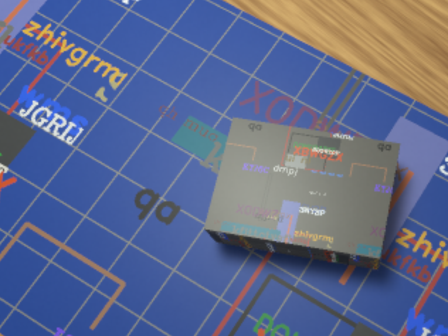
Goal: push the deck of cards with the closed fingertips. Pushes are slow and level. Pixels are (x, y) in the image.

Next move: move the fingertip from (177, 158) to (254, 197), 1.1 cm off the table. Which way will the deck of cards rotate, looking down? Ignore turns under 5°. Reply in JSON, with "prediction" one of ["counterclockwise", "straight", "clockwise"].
{"prediction": "counterclockwise"}
